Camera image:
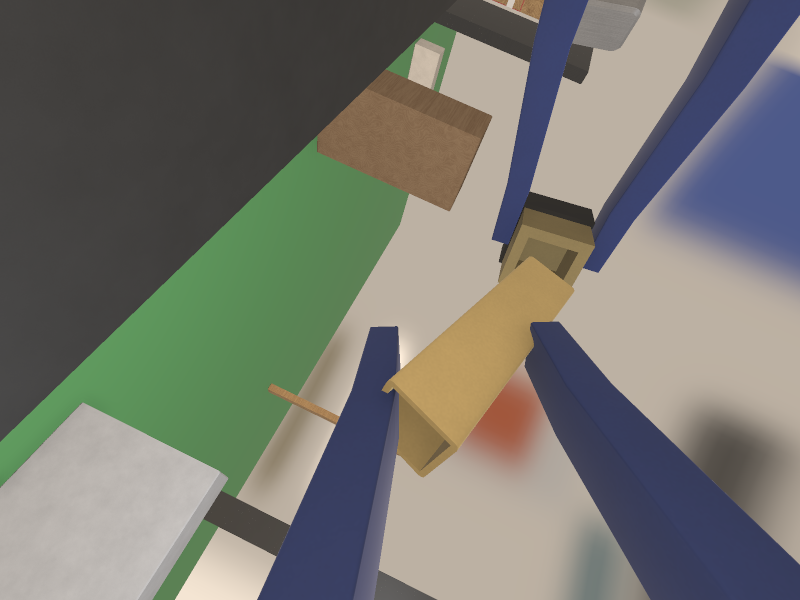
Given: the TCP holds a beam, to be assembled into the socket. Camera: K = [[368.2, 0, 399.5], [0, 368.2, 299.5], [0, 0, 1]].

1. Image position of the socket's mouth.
x=543, y=265
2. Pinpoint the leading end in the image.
x=536, y=290
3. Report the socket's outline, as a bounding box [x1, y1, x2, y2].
[510, 237, 578, 292]
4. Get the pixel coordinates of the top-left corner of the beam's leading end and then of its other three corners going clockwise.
x=530, y=254, x=576, y=290, x=541, y=324, x=501, y=290
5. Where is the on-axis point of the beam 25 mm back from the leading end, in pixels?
x=508, y=320
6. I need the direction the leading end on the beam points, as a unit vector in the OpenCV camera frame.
[0.61, -0.41, 0.68]
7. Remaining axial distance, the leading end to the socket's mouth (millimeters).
33 mm
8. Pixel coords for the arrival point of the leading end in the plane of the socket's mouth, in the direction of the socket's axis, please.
x=538, y=251
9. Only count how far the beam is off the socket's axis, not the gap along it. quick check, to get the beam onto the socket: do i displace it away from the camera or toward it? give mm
away from the camera, 7 mm
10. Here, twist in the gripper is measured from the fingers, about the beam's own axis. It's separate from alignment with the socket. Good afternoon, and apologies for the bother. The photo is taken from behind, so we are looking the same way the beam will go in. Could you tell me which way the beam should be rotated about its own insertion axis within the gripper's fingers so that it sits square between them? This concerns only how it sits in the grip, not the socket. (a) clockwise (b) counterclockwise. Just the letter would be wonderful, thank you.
b
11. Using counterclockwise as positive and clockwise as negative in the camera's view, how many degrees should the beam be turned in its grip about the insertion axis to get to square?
+29°
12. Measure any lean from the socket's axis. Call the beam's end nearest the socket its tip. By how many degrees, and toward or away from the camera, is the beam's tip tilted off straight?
7 degrees, away from the camera.
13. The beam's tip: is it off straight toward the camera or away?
Away, by 7°.
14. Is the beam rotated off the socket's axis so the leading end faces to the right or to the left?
right
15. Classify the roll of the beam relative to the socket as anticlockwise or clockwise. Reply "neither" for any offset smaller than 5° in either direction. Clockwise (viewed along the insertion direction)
clockwise
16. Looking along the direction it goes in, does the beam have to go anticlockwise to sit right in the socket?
Yes
